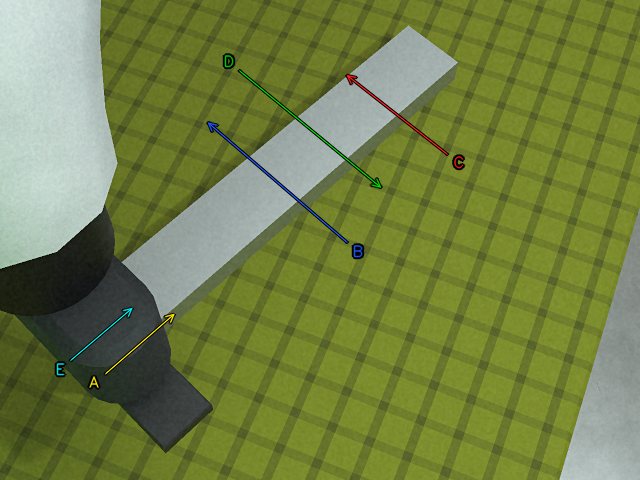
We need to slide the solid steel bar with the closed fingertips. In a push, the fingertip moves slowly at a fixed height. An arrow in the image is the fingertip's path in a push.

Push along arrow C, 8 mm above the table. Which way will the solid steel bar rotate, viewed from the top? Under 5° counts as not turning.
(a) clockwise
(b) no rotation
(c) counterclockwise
c
